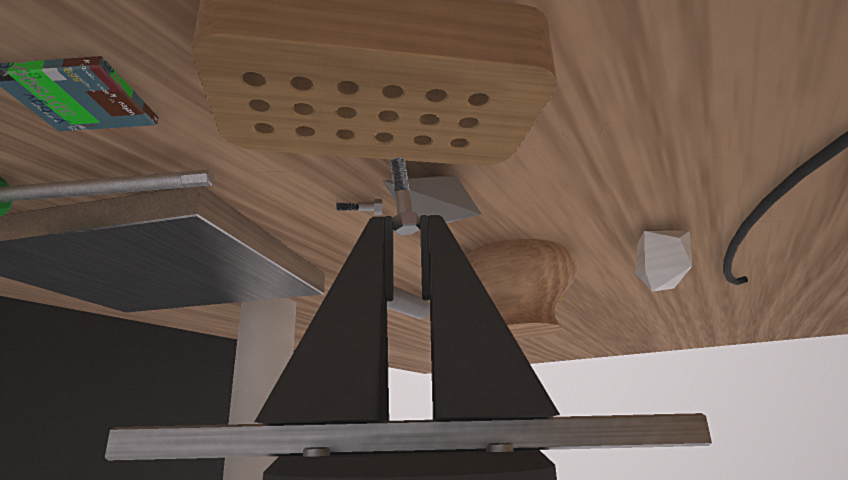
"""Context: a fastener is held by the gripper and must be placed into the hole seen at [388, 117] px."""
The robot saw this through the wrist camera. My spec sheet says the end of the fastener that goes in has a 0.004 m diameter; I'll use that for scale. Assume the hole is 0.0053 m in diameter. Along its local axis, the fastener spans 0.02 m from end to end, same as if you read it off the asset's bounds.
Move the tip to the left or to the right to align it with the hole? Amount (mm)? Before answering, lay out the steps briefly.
Tip at [397, 160], hole at [388, 117]
Gap along the axis ≈ 11.6 mm
Pushed straight in, it lands at [397, 123]
Its miss has a component of 9.1 px to the right
Scale that way ≈ 3.71 px/mm
Offset = 9.1 / 3.71 = 2.5 mm
=> 2.5 mm left

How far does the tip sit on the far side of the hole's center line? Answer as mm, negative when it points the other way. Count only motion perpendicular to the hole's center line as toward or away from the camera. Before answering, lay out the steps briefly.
Tip at [397, 160], hole at [388, 117]
Gap along the axis ≈ 11.6 mm
Pushed straight in, it lands at [397, 123]
Its miss has a component of 6.2 px further from the camera
Scale that way ≈ 2.2 px/mm
Offset = 6.2 / 2.2 = 2.8 mm
=> 2.8

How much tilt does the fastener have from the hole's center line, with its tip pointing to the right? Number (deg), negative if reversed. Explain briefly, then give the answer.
Tip at [397, 160]
20 mm back along its center line: [407, 229]
If it were straight, that would be at [398, 230]
The difference has a component of 9.3 px to the right
At about 4.0 px/mm, that's 9.3 / 4.0 = 2.3 mm
Its rear end leans asin(2.3 / 20) = 7° that way, so its tip points to the left
=> -7

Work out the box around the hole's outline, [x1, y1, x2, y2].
[378, 111, 397, 123]

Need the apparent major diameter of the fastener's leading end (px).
15

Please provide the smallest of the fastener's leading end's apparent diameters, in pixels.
8

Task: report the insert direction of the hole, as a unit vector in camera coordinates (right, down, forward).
[-0.02, -0.93, 0.36]

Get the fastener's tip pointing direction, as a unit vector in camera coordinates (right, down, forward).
[-0.14, -0.92, 0.36]
